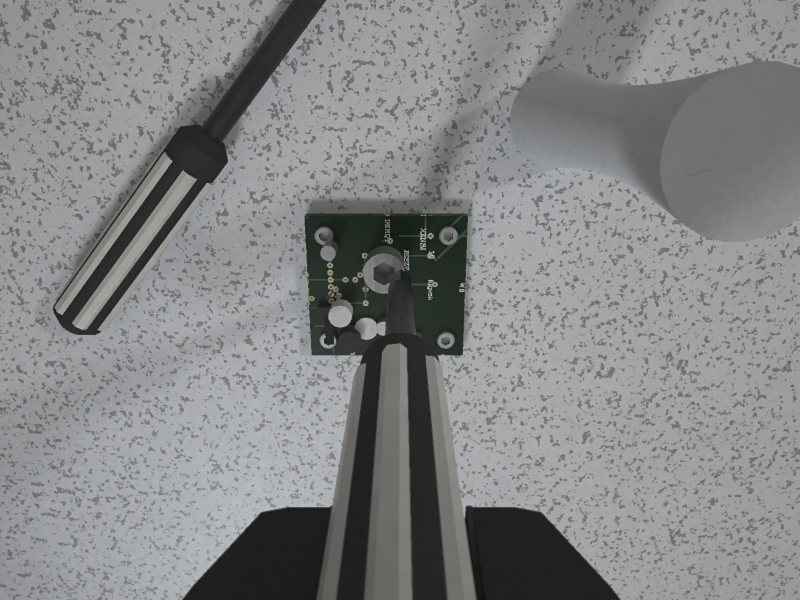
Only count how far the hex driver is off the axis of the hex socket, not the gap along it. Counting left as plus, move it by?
4.6 mm

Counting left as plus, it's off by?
-4.6 mm
